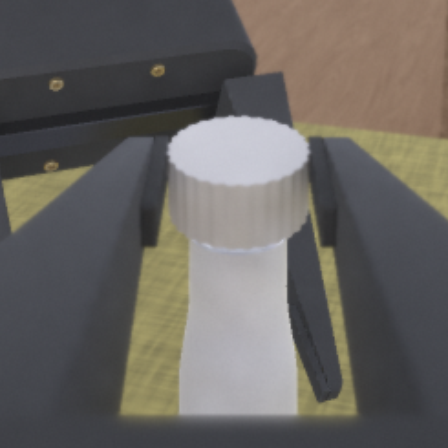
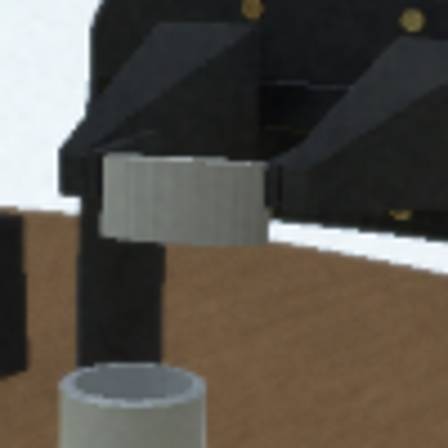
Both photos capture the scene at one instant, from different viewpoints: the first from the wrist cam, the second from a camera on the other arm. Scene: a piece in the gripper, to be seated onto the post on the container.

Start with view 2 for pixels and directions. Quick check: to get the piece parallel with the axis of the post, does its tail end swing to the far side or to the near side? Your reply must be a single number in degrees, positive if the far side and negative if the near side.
-6
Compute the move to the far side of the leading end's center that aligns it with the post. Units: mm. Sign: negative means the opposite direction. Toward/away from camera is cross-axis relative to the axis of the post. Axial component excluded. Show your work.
View 2: leading end at [185, 237], post at [133, 382]
View 1: leading end at [238, 209], post at [238, 229]
Let g be the gap along the axis, d the offset away from view 2's camera, and s the offset to the right in view 2
s ≈ 6.9 mm
In view 2 it looks 21.8 mm out along the axis: 0.96 g + 0.29 d - 0.01 s = 21.8
In view 1 it looks 3.3 mm out along the axis: 0.89 g - 0.44 d - 0.13 s = 3.3
Solving: g = 15.9 mm, d = 22.7 mm
Answer: -22.7
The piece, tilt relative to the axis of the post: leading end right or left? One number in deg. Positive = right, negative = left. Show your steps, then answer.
Leading end at [185, 237]
10 mm back along its center line: [188, 171]
If it were straight, that would be at [186, 172]
The difference has a component of 2.3 px right
At about 7.13 px/mm, that's 2.3 / 7.13 = 0.3 mm
Its tail end leans asin(0.3 / 10) = 2° that way, so its leading end points left
Answer: -2
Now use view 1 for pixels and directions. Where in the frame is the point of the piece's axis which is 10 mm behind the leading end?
[238, 158]
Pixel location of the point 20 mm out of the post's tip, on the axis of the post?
[238, 134]
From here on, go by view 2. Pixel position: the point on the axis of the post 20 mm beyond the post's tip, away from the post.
[133, 237]
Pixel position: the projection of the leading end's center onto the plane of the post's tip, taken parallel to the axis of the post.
[183, 339]
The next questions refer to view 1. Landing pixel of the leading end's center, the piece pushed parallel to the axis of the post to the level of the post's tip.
[238, 292]
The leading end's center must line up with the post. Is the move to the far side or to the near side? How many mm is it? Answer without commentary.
far side, 23.8 mm
